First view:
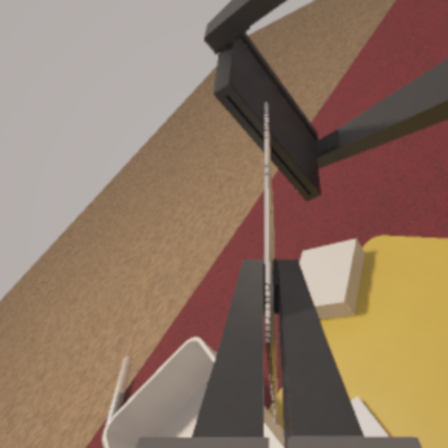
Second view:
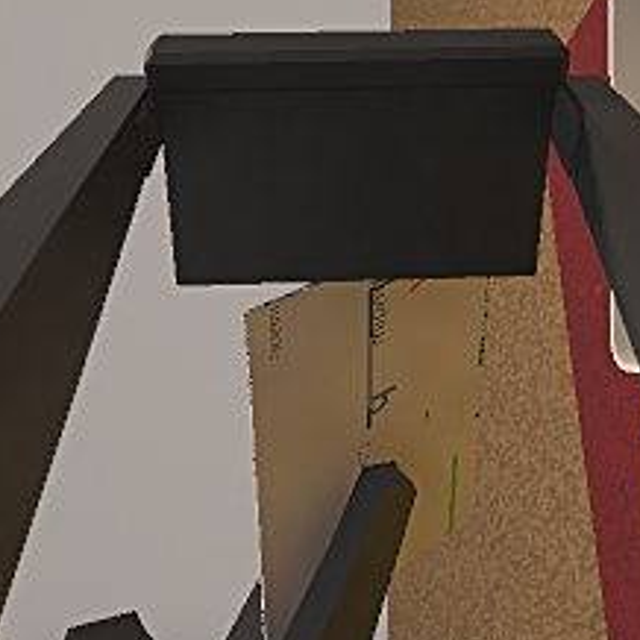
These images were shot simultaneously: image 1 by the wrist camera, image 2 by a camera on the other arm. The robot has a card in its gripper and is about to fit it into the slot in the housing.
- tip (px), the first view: (269, 165)
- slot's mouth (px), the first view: (273, 150)
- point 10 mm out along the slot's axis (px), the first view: (273, 168)
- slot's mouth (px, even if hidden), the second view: (356, 269)
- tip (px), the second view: (381, 255)
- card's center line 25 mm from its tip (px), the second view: (379, 365)
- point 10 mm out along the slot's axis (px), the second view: (356, 316)
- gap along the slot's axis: 0.001 m
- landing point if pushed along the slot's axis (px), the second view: (381, 252)
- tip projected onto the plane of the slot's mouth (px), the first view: (269, 164)
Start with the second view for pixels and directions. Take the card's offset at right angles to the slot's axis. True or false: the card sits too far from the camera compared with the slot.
True
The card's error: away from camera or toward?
Away from the camera.
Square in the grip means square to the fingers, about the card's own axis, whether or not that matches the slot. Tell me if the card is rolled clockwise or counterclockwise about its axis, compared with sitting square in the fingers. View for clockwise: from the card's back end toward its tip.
counterclockwise
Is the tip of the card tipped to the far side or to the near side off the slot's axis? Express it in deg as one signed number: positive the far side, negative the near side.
0.0
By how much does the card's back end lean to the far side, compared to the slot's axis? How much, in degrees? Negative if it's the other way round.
0.0
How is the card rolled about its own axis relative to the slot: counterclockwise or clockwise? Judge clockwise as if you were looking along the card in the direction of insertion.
clockwise
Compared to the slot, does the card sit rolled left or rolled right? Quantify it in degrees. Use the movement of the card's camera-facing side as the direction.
31.6° right
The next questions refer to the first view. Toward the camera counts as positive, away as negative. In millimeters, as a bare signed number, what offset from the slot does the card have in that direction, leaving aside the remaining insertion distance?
-6
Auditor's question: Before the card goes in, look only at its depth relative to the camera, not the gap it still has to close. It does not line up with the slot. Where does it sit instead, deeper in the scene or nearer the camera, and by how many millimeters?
Deeper in the scene, 6 mm
